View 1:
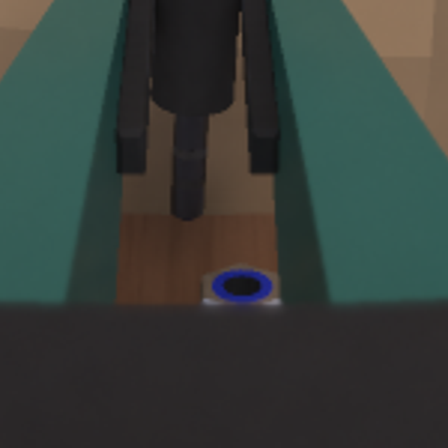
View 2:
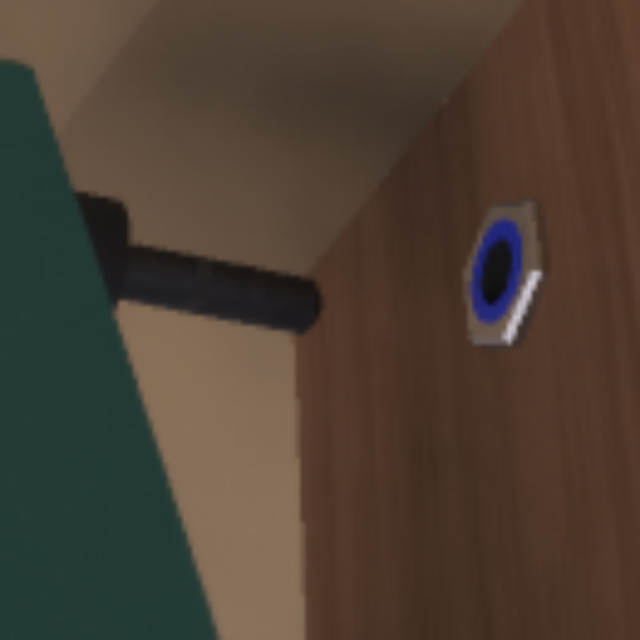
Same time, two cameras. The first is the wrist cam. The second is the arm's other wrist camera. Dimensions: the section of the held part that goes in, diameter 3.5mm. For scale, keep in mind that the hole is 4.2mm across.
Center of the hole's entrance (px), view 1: [242, 286]
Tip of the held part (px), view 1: [186, 214]
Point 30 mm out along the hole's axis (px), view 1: [246, 34]
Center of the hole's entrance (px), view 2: [496, 271]
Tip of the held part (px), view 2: [312, 307]
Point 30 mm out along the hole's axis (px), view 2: [33, 176]
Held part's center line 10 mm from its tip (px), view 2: [165, 279]
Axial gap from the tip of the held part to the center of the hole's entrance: 10 mm
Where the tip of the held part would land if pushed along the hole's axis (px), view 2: [454, 335]
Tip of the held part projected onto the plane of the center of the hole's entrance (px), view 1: [186, 292]
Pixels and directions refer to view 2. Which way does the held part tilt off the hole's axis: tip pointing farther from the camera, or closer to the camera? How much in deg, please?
3 degrees farther
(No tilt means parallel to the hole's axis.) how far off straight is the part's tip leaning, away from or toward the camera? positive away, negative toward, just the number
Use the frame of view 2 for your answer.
+3°
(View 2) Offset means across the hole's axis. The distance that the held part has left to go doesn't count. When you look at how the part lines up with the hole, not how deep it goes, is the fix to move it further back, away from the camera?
No
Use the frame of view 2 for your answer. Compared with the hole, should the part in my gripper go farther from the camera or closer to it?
It should go closer to the camera.
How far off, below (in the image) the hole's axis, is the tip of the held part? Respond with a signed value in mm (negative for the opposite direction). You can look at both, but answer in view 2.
4
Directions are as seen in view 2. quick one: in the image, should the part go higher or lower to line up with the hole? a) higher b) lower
a
